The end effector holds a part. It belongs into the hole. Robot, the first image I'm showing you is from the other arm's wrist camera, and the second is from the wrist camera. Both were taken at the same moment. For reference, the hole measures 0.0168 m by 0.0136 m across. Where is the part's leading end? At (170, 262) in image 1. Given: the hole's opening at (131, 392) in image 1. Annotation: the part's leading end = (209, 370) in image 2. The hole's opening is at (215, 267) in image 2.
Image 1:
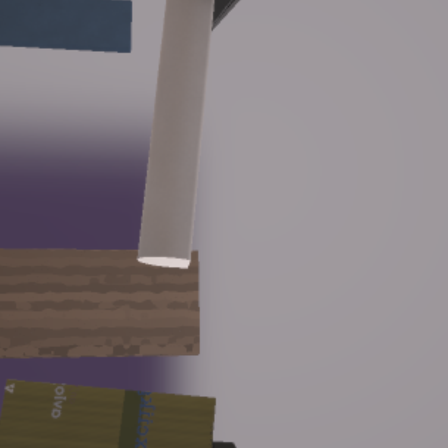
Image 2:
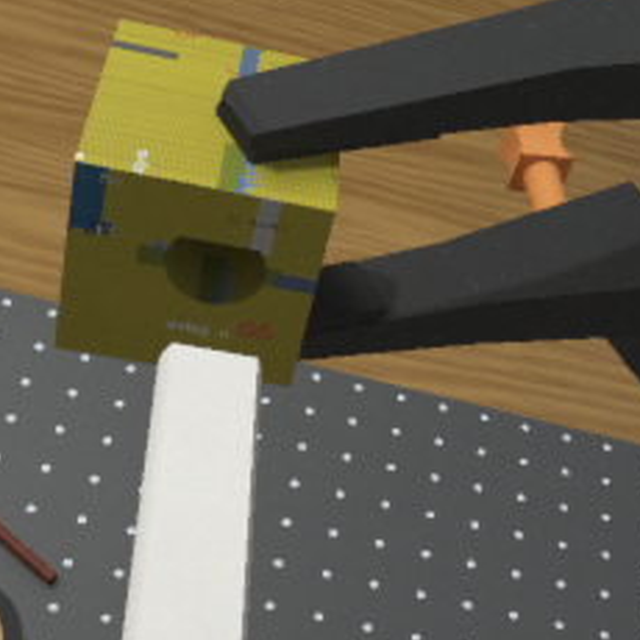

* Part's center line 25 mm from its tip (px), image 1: (180, 159)
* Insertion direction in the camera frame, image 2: [-0.03, -0.65, 0.76]
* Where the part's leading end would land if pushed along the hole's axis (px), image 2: (230, 245)
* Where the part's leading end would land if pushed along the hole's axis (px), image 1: (155, 394)
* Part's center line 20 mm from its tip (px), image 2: (200, 475)
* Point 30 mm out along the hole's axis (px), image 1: (148, 258)
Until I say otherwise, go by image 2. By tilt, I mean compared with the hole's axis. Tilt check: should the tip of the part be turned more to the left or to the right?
right
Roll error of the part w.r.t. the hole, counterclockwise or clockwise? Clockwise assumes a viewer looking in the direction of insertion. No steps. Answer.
Clockwise
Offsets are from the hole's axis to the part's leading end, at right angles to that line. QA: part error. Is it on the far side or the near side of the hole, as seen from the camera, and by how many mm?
Near side, 5.0 mm
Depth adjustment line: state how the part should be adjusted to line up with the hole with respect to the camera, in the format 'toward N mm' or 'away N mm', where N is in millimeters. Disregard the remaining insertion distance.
away 5.0 mm
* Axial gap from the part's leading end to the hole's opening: 29.3 mm
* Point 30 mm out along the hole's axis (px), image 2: (193, 395)
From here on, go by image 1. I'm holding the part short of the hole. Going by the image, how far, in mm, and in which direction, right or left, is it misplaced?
5.2 mm, right
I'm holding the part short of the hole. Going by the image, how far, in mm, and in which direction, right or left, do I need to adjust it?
5.2 mm, left
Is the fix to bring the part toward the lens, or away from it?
Away from the lens, 1.4 mm.
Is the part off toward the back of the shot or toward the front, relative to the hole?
Toward the front
